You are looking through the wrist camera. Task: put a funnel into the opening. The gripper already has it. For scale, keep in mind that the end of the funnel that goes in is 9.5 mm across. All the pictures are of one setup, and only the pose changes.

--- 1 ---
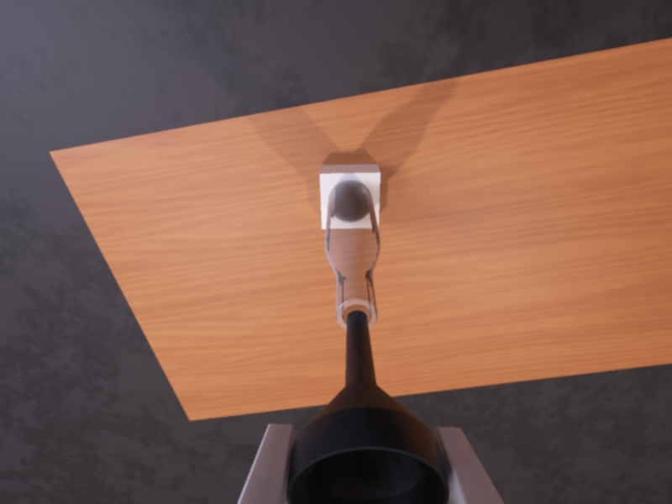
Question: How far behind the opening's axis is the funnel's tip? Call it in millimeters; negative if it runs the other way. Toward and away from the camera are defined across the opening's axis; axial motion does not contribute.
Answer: 0.0
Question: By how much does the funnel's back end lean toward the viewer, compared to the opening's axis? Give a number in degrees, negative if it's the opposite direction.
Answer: 0
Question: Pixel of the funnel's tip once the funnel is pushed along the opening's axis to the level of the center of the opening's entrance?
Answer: [356, 316]
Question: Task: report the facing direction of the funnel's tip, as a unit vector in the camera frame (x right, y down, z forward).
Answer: [0.00, -0.49, 0.87]

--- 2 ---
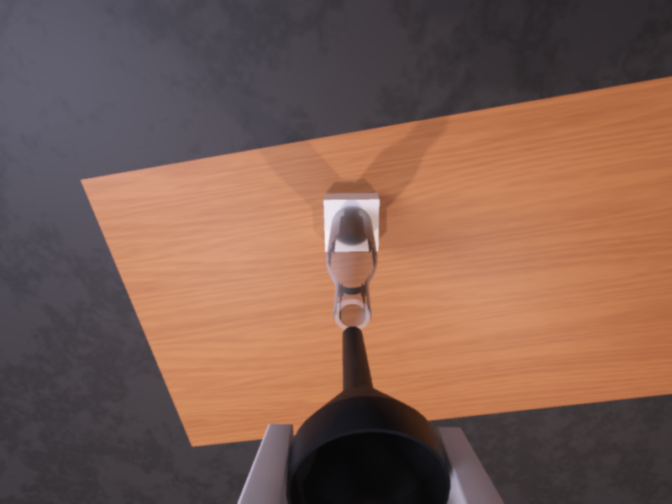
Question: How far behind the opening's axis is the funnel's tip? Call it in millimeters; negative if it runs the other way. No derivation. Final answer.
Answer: 0.0
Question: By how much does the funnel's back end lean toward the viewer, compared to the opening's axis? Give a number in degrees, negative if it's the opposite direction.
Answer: 2
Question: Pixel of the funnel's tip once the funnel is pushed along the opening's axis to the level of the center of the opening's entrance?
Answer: [352, 315]
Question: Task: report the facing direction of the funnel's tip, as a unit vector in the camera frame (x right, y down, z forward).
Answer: [-0.03, -0.36, 0.93]

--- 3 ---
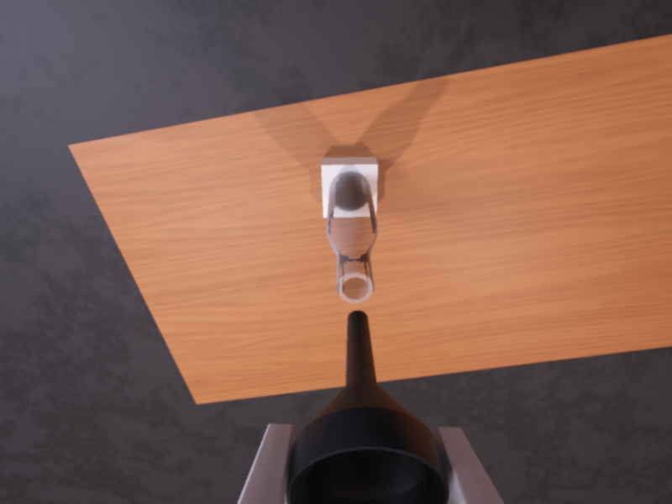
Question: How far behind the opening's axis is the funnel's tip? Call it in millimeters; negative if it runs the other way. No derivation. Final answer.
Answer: -0.6
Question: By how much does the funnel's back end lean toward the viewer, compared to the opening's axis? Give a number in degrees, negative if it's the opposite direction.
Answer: 0
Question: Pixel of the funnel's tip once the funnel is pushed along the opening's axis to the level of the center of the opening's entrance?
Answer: [355, 287]
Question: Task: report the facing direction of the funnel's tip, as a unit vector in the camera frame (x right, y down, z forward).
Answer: [0.01, -0.49, 0.87]

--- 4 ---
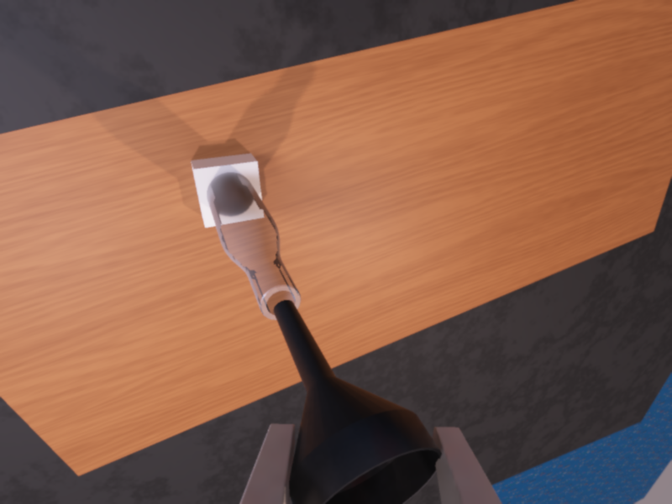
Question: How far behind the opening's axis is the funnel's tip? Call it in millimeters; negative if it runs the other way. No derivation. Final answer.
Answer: -4.2
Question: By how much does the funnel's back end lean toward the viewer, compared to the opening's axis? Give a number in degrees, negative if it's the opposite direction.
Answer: -9
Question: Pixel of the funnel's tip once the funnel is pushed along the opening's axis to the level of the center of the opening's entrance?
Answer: [277, 294]
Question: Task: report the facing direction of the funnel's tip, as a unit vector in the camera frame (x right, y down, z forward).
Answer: [-0.42, -0.59, 0.69]

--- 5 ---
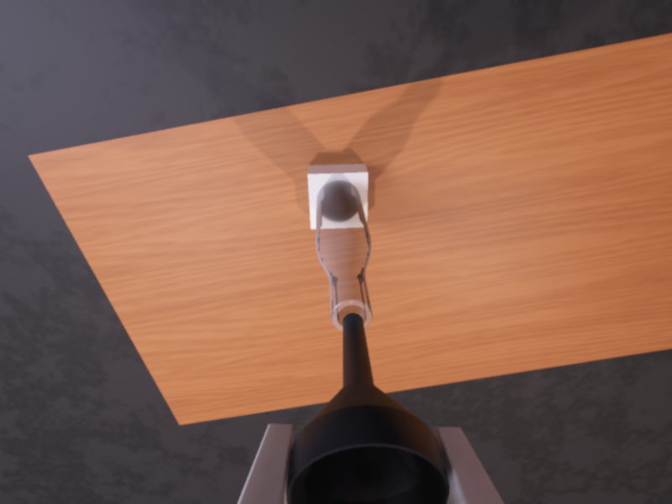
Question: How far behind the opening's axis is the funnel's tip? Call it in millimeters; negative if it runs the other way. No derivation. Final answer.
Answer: 0.3
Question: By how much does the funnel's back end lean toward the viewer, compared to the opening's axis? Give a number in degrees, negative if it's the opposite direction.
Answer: 2
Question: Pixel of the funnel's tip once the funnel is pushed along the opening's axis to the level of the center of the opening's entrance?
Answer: [352, 317]
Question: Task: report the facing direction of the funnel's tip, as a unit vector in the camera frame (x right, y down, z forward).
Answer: [-0.02, -0.47, 0.88]

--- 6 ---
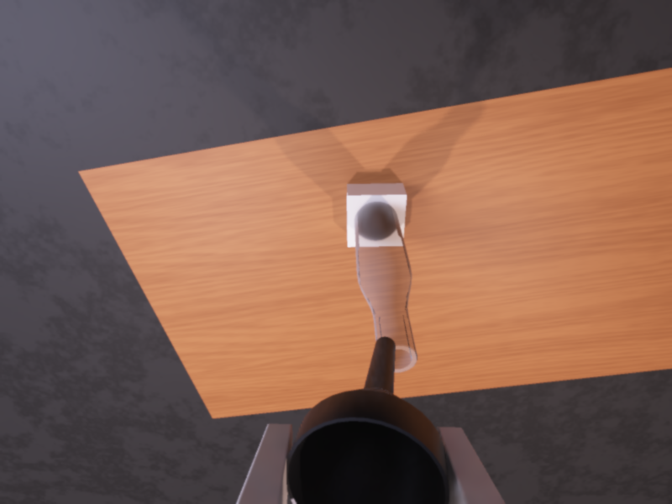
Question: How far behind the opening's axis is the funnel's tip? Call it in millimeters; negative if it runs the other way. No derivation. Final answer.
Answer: -9.6
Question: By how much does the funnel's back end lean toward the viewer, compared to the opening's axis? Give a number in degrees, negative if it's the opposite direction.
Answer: 18
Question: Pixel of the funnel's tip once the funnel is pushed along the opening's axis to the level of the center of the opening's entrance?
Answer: [385, 343]
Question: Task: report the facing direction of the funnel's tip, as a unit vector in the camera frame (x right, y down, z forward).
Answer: [0.18, -0.28, 0.94]

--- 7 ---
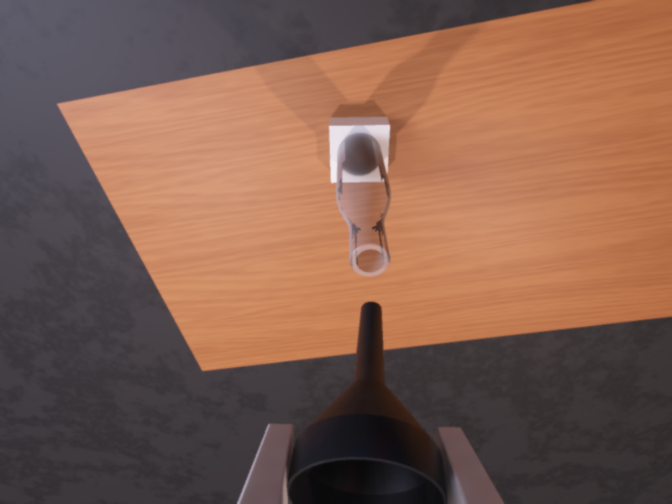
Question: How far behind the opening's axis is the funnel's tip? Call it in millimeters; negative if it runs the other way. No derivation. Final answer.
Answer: 8.5
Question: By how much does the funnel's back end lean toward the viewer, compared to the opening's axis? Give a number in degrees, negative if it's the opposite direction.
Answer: 1
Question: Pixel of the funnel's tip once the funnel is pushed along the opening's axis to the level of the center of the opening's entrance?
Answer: [368, 278]
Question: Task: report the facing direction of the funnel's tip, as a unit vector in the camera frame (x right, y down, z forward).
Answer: [0.09, -0.57, 0.82]

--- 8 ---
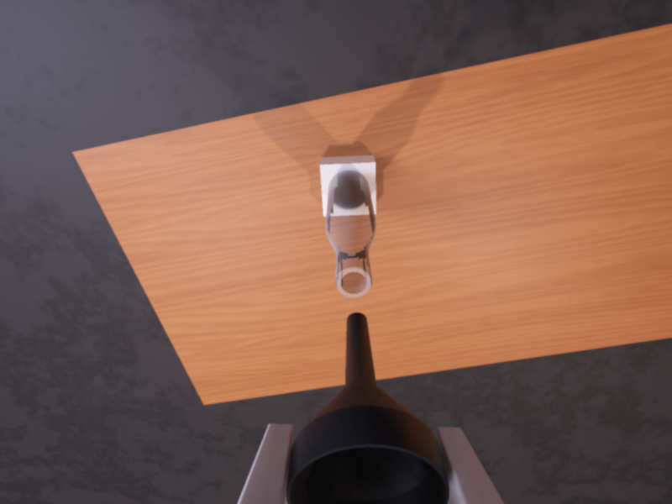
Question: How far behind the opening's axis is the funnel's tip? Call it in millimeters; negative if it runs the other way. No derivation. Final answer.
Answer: 0.6
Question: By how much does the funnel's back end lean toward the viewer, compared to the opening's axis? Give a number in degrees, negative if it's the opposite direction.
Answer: 1
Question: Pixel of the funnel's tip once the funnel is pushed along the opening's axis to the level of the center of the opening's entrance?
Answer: [354, 284]
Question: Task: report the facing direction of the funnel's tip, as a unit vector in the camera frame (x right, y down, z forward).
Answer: [0.00, -0.48, 0.88]
